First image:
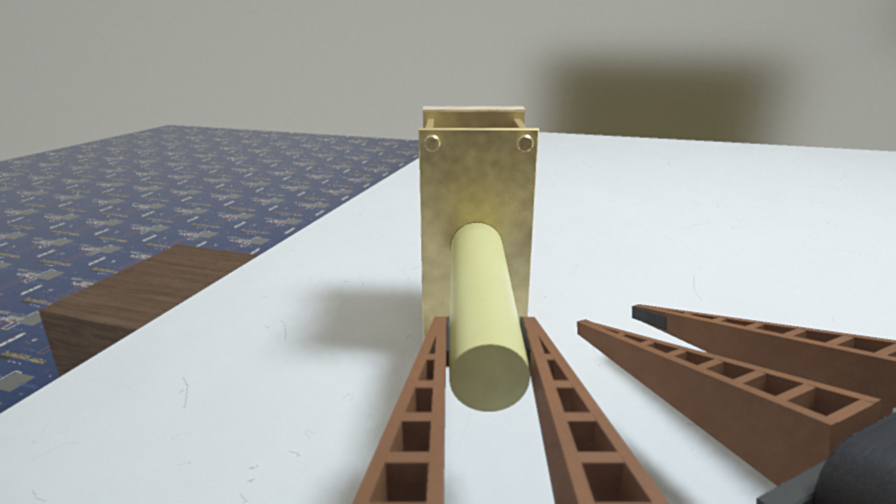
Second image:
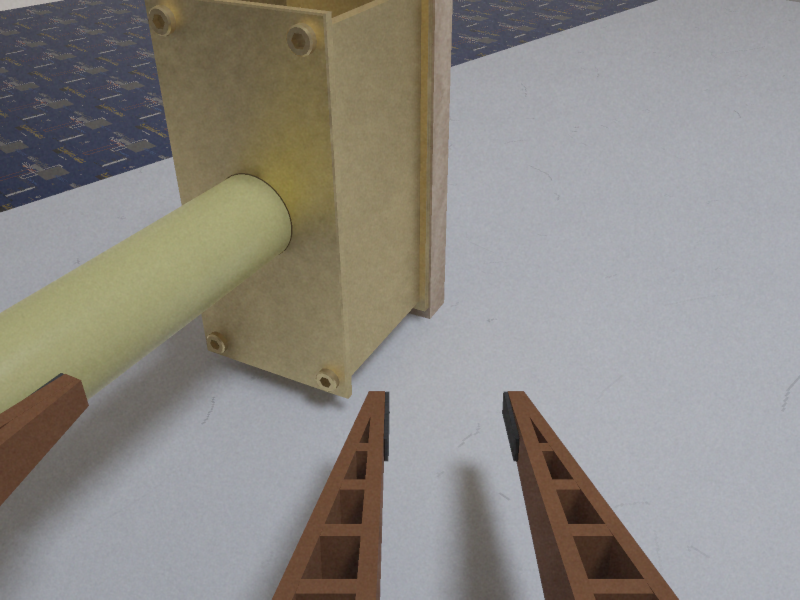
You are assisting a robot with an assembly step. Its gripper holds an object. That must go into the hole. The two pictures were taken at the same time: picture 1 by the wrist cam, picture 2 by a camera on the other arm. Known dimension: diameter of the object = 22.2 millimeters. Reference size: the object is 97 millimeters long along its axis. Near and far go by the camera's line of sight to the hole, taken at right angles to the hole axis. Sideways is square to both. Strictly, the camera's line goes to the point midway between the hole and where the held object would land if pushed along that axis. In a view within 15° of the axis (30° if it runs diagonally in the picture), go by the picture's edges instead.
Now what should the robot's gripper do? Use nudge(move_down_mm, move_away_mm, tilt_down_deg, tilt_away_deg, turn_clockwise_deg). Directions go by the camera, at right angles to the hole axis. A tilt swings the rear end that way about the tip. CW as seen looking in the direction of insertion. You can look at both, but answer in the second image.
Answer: nudge(-0.1, 0.1, 0, 0, 0)
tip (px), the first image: (476, 246)
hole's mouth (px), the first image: (476, 246)
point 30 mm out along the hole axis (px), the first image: (479, 275)
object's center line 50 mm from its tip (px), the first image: (481, 299)
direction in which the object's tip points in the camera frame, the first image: [0.01, -0.38, 0.93]
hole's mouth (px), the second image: (254, 216)
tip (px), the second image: (253, 216)
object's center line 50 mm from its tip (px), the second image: (102, 318)
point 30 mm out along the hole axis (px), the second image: (171, 272)
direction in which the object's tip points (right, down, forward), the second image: [0.47, -0.49, 0.74]
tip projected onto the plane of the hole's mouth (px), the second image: (254, 216)
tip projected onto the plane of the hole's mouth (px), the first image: (476, 246)
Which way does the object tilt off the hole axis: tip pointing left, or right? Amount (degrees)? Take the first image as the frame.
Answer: 0°
